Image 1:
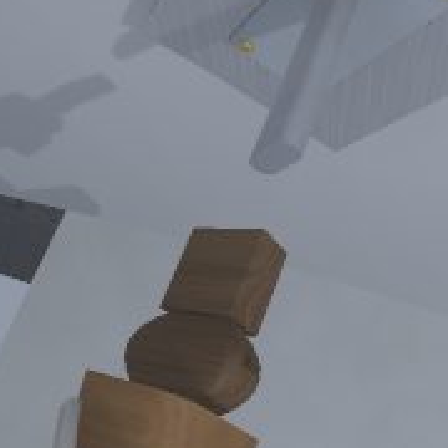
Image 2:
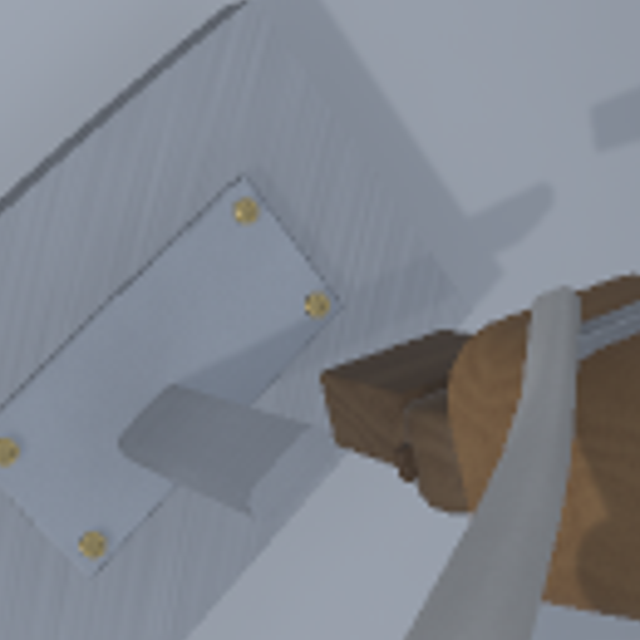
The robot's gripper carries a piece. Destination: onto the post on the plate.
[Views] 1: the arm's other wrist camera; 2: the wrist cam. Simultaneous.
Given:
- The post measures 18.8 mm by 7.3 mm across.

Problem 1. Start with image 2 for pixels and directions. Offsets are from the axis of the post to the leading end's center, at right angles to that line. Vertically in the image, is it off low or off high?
High
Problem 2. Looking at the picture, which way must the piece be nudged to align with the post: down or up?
Down
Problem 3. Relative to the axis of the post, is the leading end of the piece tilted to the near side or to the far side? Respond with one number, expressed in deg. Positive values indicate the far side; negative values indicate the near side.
1
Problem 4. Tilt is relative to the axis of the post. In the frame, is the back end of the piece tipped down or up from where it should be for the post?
down
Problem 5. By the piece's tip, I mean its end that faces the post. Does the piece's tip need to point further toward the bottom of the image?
Yes
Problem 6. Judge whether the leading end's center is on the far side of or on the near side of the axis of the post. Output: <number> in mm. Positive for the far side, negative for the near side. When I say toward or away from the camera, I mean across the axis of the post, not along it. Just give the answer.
3.9
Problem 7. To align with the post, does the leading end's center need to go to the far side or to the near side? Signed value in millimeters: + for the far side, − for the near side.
-3.9
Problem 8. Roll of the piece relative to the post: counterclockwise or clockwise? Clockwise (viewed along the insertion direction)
Clockwise
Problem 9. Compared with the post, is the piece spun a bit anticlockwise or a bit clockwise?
clockwise
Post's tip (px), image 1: [274, 159]
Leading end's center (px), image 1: [239, 240]
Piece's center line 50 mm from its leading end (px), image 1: [163, 426]
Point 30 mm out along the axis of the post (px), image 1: [229, 271]
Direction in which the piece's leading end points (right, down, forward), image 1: [0.39, -0.90, 0.22]
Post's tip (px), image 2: [292, 474]
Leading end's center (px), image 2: [391, 386]
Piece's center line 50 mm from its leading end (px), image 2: [610, 440]
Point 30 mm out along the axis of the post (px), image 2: [394, 510]
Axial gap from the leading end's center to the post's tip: 15.5 mm
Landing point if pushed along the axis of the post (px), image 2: [339, 375]
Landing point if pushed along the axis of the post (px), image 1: [260, 189]
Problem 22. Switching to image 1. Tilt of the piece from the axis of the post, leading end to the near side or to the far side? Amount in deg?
Far side, 2°
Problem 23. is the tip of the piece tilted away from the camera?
yes
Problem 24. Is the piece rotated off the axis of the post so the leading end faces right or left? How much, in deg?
Left, 1°
